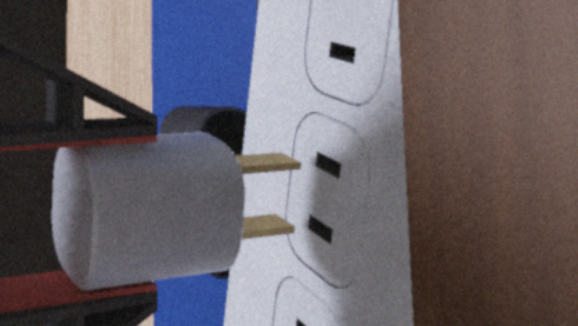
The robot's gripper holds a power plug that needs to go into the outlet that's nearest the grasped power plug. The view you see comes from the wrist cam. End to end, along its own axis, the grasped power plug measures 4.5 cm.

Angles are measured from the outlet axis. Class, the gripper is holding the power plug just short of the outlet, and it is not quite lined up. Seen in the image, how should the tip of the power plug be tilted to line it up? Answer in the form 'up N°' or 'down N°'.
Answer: down 3°

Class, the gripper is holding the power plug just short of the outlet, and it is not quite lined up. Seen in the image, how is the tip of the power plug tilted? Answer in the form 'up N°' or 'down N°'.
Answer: up 3°

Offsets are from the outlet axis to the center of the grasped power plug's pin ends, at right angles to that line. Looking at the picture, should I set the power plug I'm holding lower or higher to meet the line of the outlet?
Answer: lower

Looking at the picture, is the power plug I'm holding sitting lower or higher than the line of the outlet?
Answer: higher

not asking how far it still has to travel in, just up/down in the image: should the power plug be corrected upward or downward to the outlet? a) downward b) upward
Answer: a

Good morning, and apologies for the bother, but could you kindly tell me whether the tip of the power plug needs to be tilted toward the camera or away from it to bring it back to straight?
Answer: Toward

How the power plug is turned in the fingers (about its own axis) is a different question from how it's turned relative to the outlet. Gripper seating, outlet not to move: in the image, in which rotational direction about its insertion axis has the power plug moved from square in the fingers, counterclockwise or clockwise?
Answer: Clockwise

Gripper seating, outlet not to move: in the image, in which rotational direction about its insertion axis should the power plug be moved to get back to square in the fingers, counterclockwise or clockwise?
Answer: Counterclockwise

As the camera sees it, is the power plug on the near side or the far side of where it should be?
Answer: the far side
